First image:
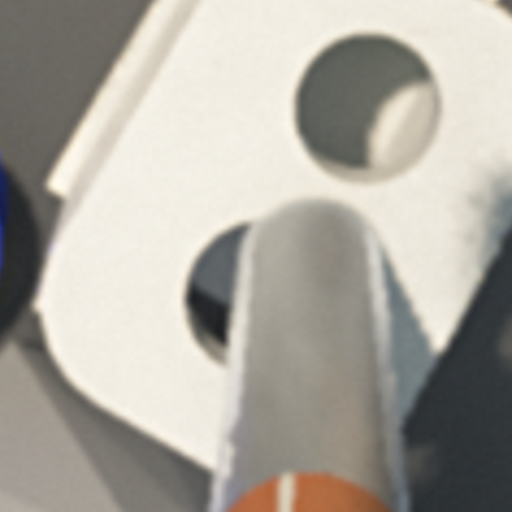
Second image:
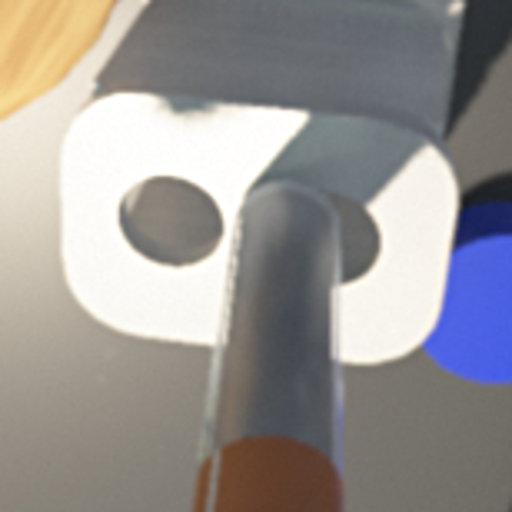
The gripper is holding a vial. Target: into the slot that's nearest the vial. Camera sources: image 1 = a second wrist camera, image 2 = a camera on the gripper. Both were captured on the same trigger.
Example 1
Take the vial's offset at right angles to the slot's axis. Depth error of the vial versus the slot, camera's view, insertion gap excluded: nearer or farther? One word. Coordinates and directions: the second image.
nearer
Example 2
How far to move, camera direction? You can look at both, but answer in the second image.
2.5 mm away from the camera.
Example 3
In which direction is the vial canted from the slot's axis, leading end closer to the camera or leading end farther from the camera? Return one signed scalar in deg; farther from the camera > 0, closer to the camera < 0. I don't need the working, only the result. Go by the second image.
-1
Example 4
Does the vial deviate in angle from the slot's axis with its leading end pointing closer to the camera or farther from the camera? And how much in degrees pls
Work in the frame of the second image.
1 degree closer
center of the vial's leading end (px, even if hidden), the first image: [310, 263]
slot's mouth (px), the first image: [259, 297]
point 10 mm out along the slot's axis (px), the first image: [262, 334]
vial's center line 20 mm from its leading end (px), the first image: [310, 349]
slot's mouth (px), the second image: [326, 240]
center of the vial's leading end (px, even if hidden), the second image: [286, 222]
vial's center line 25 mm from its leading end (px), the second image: [280, 321]
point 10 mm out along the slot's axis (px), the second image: [320, 275]
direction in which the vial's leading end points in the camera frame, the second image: [0.01, -0.49, 0.87]
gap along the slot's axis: 0.9 mm
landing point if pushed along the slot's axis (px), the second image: [286, 219]
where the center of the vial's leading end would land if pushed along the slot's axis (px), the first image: [309, 260]
